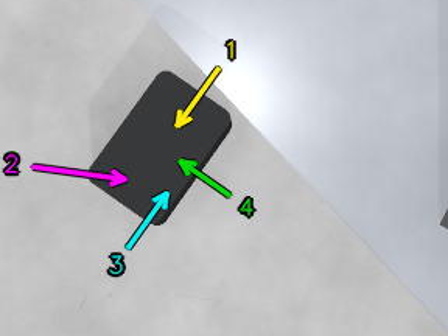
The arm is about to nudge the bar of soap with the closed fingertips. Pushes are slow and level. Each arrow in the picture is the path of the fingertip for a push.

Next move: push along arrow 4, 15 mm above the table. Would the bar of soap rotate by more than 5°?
No.
